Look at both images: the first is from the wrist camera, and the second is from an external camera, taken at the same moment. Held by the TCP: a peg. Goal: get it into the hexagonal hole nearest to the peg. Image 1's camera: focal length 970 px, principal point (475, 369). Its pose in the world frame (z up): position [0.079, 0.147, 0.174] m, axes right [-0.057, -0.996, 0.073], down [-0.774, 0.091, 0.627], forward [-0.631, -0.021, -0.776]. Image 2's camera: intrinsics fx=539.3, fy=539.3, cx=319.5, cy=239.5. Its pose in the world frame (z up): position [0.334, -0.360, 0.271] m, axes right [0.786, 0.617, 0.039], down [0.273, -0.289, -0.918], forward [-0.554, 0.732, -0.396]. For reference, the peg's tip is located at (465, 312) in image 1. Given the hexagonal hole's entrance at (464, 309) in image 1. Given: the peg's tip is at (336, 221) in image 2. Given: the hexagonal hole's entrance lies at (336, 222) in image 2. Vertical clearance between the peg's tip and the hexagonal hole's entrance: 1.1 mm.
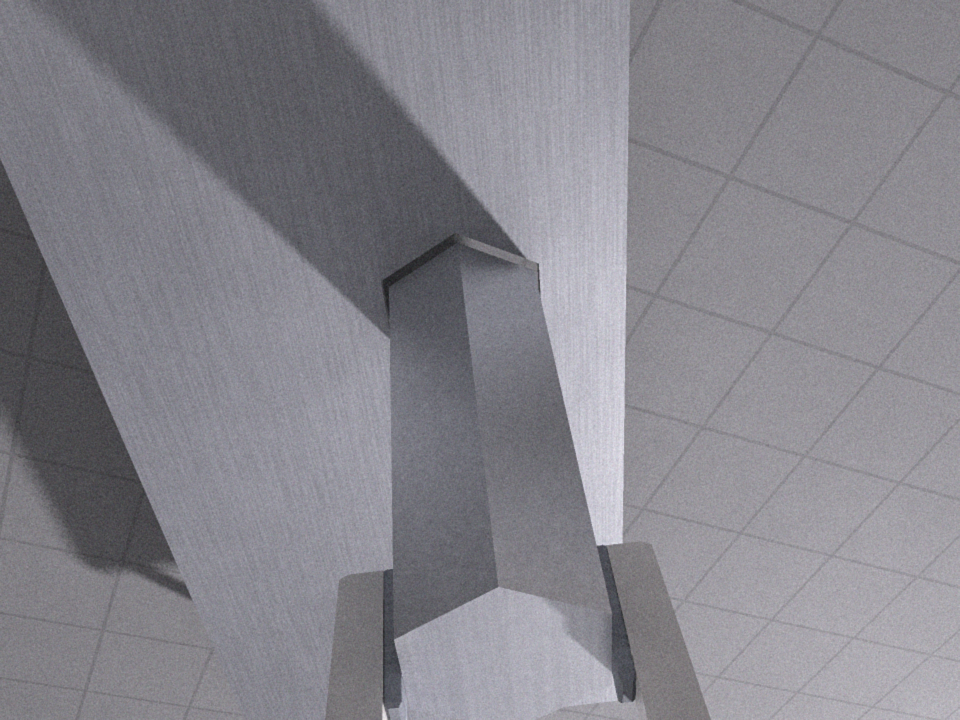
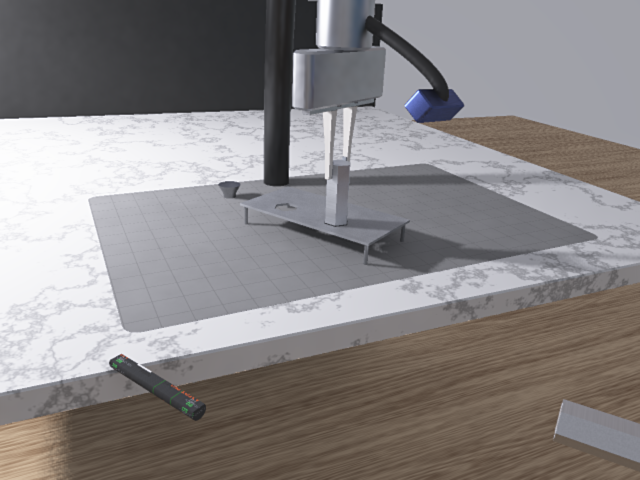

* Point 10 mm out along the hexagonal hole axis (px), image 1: (467, 342)
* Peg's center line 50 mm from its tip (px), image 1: (489, 517)
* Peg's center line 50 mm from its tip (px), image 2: (338, 182)
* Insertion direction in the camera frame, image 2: [-0.04, 0.92, 0.40]
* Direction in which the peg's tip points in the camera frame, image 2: [-0.04, 0.92, 0.40]
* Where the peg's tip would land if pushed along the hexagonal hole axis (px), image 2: (336, 222)
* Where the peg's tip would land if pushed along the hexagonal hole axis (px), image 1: (465, 309)
